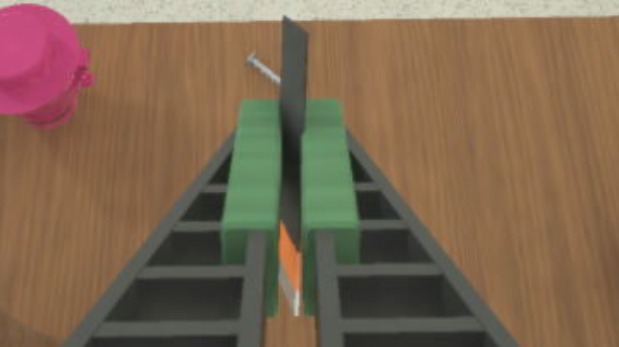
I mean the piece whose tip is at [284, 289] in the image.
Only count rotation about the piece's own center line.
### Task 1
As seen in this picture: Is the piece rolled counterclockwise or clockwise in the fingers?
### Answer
Counterclockwise
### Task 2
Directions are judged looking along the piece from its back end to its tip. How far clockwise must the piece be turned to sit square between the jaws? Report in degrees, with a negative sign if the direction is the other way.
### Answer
12
